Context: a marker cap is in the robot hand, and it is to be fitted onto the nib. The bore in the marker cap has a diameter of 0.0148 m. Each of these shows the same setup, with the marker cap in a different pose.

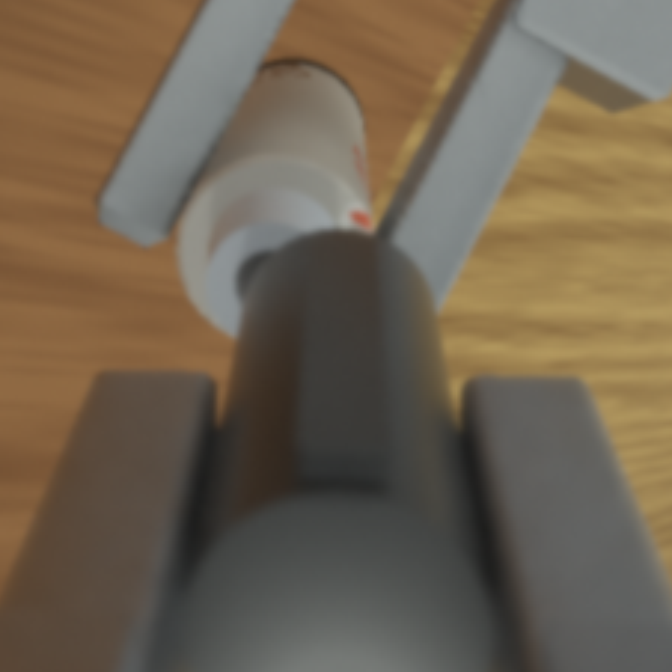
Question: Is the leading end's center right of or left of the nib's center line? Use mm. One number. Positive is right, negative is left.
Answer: 7
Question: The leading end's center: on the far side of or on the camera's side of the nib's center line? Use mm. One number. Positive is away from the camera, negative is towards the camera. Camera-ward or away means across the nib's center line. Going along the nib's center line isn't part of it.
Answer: -1
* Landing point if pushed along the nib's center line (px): [338, 303]
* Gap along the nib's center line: 5 mm

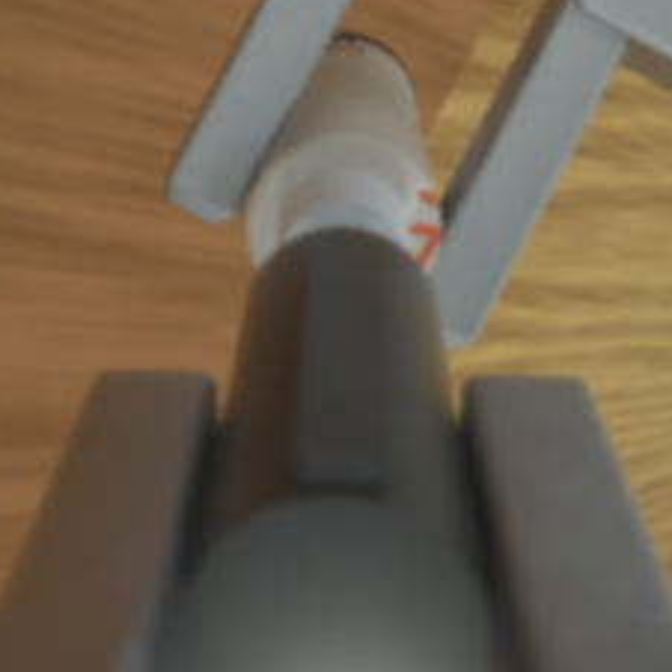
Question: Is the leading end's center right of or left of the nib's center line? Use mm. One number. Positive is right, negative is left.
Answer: 0
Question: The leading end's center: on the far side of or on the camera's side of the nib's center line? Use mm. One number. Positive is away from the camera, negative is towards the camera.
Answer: 0
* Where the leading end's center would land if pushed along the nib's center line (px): [341, 286]
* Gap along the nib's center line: 10 mm

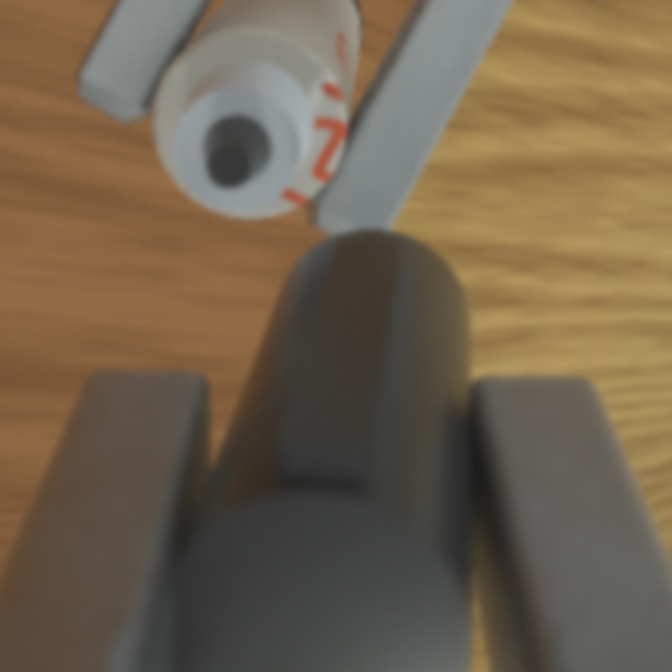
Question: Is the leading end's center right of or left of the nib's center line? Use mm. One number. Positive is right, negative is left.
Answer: 16
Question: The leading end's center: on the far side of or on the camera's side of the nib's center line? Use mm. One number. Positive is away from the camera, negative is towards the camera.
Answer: 8
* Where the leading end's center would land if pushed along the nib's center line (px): [374, 285]
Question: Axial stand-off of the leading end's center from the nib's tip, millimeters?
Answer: Unclear when looking along the axis: probably 7 to 23 mm. A look from the side would settle it.

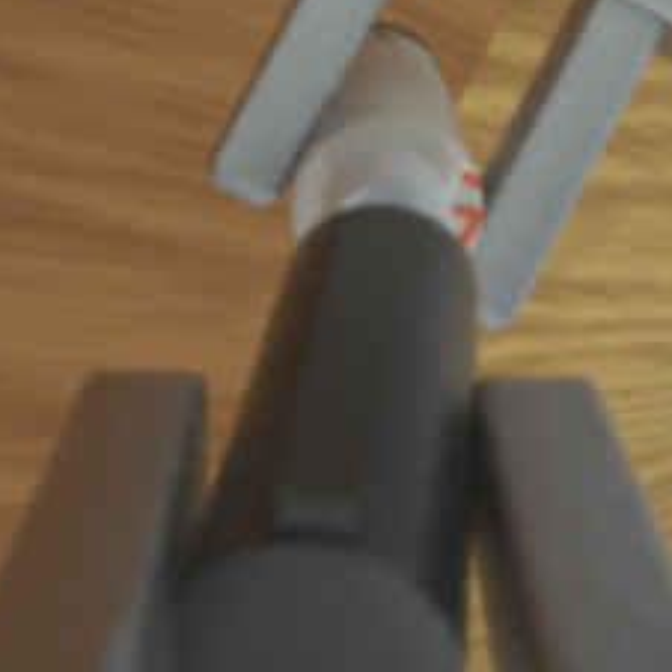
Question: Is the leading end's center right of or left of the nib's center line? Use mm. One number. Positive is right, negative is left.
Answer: -1
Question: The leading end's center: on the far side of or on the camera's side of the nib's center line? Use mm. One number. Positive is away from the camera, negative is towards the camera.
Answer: -1
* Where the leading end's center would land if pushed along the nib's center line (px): [377, 252]
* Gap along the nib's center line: 14 mm

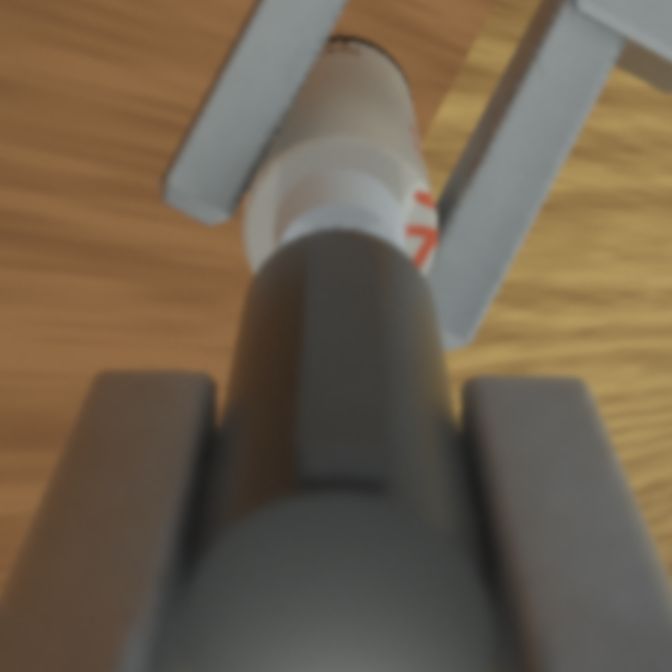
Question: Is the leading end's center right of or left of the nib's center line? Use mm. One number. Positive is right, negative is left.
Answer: 0
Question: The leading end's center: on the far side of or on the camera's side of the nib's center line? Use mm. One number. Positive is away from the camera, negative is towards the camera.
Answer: 0
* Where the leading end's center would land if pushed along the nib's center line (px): [339, 289]
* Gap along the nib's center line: 10 mm
